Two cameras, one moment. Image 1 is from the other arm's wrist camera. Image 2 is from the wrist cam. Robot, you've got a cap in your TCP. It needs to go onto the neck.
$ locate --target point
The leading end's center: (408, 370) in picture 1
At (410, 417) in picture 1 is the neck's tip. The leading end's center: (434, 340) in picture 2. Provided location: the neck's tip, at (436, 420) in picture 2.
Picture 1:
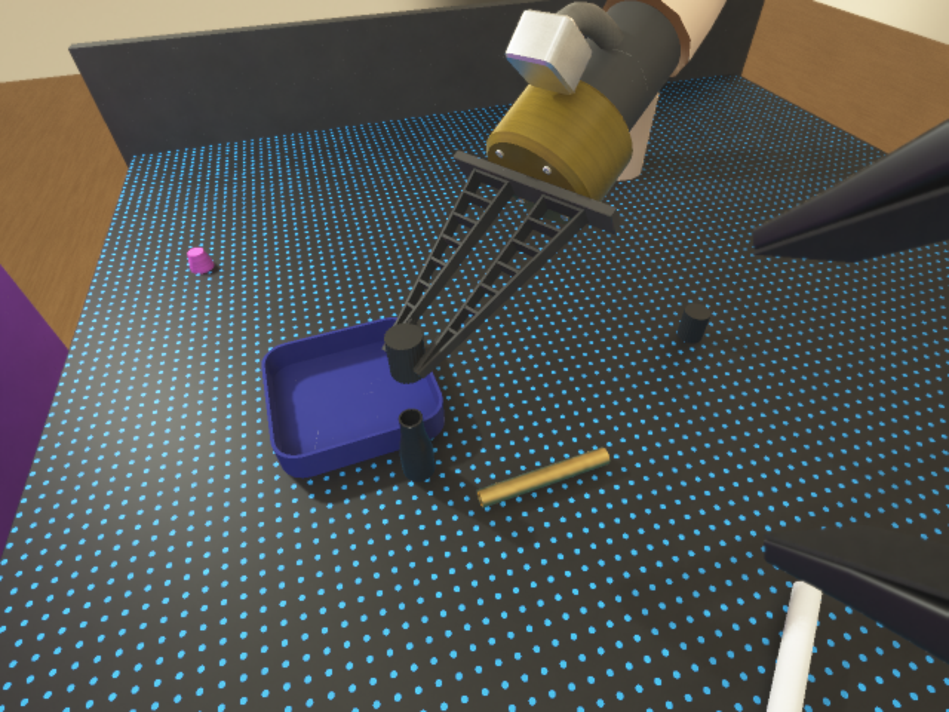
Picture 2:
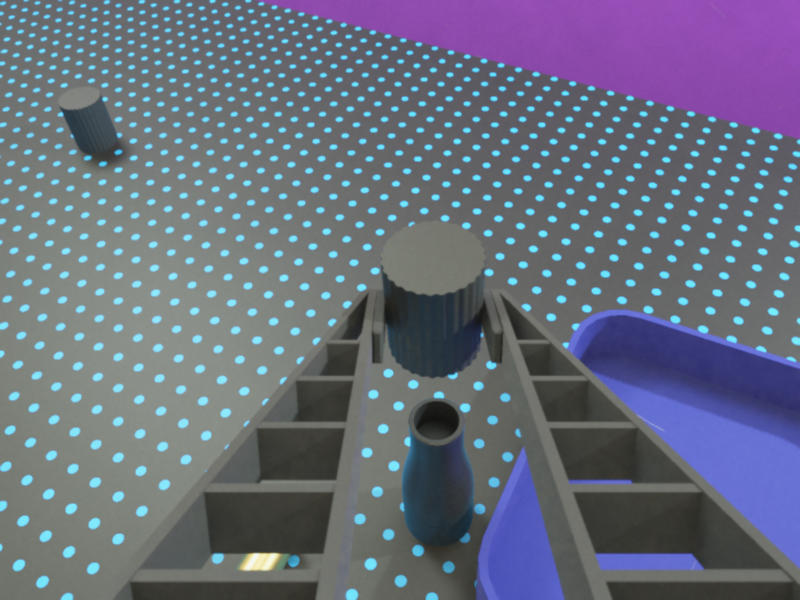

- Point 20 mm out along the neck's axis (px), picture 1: (407, 397)
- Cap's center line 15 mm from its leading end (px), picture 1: (405, 351)
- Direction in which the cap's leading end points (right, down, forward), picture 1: [0.02, 0.70, 0.72]
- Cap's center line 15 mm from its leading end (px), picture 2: (433, 296)
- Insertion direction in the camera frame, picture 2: [0.04, 0.67, 0.74]
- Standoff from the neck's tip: 40 mm
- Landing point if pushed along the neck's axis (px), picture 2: (436, 433)
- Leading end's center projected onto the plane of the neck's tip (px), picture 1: (415, 413)
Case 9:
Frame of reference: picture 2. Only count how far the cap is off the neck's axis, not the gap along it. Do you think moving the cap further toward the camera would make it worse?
Yes
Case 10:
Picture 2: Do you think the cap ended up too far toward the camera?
Yes
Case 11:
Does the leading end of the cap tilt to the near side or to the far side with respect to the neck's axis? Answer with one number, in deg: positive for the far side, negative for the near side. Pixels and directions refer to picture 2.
0.0
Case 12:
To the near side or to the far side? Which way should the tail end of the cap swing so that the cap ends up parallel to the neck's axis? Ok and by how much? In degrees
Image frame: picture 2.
0.0°
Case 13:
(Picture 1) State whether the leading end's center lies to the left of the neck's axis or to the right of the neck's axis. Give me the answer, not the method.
Right
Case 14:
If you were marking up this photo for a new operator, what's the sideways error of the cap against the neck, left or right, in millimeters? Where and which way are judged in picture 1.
Right, 3 mm
